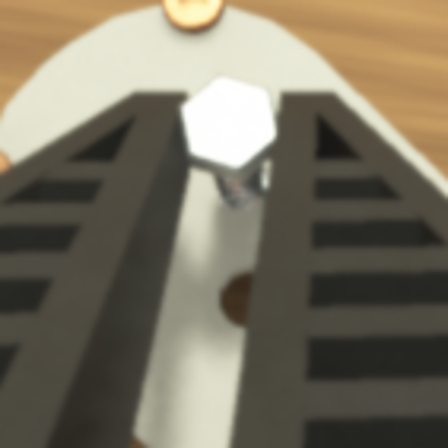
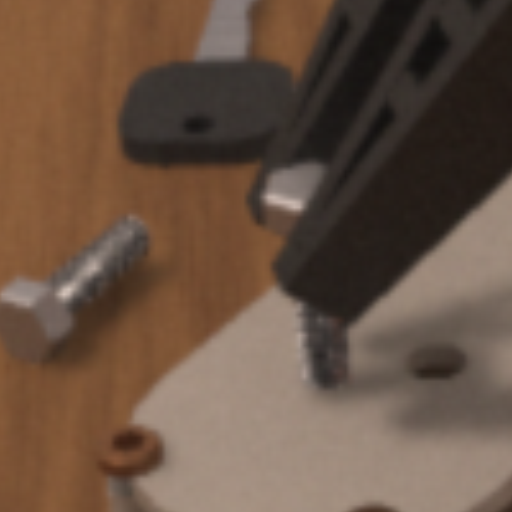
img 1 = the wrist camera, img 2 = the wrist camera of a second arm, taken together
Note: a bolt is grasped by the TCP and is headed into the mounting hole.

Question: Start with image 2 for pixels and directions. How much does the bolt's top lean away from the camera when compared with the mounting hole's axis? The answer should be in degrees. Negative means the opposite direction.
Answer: +1
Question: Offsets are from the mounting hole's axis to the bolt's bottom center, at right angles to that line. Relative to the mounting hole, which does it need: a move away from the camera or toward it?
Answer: away
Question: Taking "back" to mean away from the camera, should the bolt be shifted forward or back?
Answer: back
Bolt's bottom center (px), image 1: (241, 186)
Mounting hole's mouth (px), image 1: (250, 297)
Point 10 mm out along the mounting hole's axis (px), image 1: (244, 274)
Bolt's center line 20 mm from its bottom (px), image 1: (229, 124)
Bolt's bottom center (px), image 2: (326, 378)
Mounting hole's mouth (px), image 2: (436, 362)
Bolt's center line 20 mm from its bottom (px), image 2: (307, 190)
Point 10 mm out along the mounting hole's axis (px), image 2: (426, 270)
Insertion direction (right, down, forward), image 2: [0.12, 0.93, 0.35]
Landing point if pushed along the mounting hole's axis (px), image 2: (327, 389)
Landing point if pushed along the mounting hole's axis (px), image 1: (241, 189)
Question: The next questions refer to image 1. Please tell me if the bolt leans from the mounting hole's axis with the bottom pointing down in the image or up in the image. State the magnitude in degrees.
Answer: Up, 1°
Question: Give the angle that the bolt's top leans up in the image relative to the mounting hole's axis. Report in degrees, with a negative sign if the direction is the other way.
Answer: -1
